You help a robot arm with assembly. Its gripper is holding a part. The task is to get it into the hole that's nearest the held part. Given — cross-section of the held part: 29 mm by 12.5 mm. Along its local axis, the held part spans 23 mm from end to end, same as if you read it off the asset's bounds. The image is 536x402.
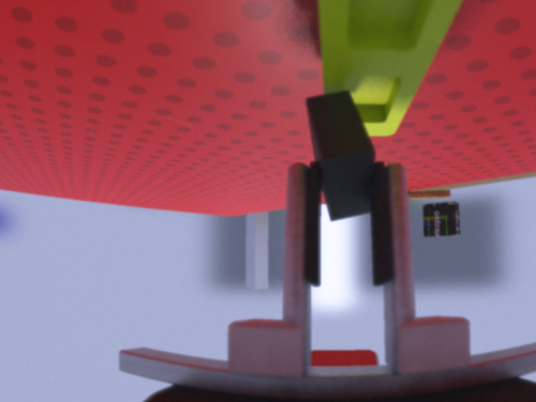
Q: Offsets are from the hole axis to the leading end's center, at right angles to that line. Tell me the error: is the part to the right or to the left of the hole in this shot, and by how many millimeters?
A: To the left, 12 millimeters
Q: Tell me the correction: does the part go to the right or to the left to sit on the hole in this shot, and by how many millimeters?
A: To the right, 12 millimeters
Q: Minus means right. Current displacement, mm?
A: 12 mm
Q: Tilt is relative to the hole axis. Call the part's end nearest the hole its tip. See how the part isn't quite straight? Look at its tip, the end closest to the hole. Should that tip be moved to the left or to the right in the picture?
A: Right
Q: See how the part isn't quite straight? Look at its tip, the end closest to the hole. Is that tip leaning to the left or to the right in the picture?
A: Left
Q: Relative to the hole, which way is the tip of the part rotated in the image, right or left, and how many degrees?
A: Left, 14 degrees
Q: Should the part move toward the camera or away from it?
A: toward
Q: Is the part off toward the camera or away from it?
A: away
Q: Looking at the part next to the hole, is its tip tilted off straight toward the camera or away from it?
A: Its tip is tilted off away from the camera.
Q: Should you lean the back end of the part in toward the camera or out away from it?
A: away
